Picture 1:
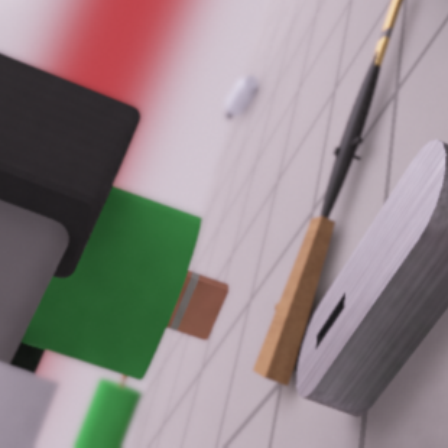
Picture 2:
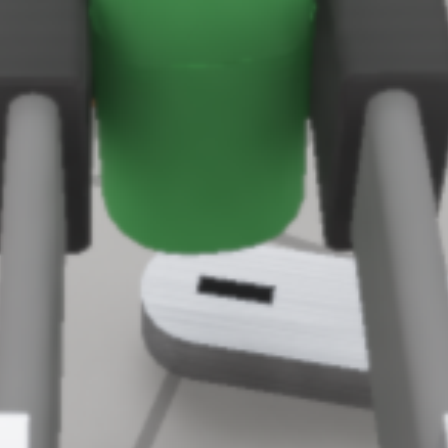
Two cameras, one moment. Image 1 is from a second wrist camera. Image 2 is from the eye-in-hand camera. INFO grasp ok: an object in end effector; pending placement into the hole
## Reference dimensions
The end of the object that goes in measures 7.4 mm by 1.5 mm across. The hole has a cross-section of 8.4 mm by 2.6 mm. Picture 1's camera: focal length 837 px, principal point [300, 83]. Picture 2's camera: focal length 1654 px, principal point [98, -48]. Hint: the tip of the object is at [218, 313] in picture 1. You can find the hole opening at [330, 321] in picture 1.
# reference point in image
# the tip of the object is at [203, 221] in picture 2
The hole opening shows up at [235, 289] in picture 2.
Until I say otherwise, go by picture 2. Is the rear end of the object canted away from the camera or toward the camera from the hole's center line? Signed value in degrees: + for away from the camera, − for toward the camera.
0
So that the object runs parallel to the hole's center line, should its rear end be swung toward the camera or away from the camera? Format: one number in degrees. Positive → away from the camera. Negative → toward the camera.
0
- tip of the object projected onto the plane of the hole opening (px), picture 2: [201, 297]
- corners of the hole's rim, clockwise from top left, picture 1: [345, 291], [344, 307], [315, 350], [316, 334]
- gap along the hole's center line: 13 mm
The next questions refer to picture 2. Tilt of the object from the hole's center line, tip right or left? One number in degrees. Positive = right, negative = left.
1
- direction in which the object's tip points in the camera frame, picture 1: [0.92, 0.36, 0.14]
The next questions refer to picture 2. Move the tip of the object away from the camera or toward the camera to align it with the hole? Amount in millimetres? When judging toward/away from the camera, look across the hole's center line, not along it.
away, 1 mm
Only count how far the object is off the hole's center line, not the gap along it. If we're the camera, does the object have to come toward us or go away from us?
away from us
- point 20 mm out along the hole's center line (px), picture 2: [242, 171]
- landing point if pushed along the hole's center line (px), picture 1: [317, 349]
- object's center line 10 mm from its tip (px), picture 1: [139, 286]
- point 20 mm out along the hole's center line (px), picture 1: [177, 264]
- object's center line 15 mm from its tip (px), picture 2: [202, 125]
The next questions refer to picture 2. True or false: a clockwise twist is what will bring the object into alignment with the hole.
True
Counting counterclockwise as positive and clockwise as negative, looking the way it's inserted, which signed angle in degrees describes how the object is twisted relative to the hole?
16°
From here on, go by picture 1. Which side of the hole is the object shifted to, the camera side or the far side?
The far side, 1 mm.
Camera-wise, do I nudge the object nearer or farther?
nearer
